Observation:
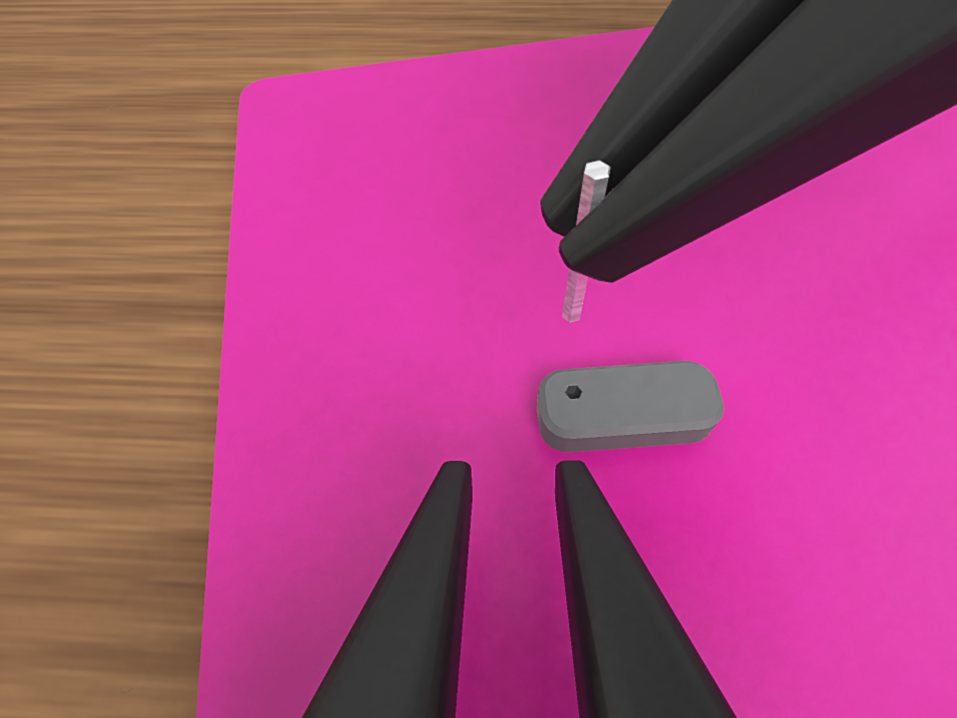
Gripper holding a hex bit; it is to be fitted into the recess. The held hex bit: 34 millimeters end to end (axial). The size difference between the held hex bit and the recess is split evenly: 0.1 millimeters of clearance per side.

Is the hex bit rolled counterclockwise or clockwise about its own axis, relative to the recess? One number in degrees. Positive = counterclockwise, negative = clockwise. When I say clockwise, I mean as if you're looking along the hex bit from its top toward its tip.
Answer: +12

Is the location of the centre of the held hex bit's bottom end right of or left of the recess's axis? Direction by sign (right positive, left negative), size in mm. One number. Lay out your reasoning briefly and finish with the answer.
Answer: Tip at (571, 315), recess at (573, 391)
Gap along the axis ≈ 36.2 mm
Pushed straight in, it lands at (555, 402)
Its miss has a component of 15.3 px left
Scale that way ≈ 4.21 px/mm
Offset = 15.3 / 4.21 = 3.6 mm
So: -3.6

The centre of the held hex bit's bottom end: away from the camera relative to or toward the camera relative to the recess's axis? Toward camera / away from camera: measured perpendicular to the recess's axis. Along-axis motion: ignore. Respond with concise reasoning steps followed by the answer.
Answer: Tip at (571, 315), recess at (573, 391)
Gap along the axis ≈ 36.2 mm
Pushed straight in, it lands at (555, 402)
Its miss has a component of 14.1 px toward the camera
Scale that way ≈ 3.68 px/mm
Offset = 14.1 / 3.68 = 3.8 mm
So: Toward

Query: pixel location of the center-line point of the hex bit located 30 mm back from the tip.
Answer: (593, 192)

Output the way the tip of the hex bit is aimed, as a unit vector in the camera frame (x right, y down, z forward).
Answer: [0.03, 0.51, 0.86]

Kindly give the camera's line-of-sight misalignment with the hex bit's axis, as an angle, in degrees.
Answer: 36°

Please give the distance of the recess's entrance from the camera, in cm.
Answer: 14.2 cm
